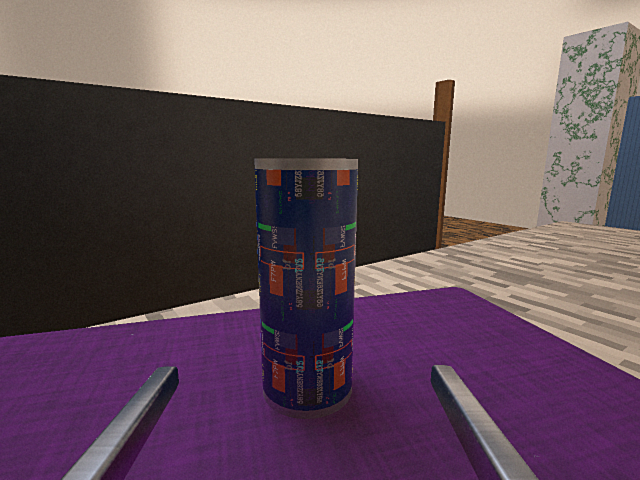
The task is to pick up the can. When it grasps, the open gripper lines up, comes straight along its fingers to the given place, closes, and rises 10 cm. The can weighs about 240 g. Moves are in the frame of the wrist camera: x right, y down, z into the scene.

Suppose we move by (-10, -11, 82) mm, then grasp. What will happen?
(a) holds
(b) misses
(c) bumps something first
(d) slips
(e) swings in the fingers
a

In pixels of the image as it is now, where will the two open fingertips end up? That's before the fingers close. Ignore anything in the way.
(220, 298) and (365, 298)
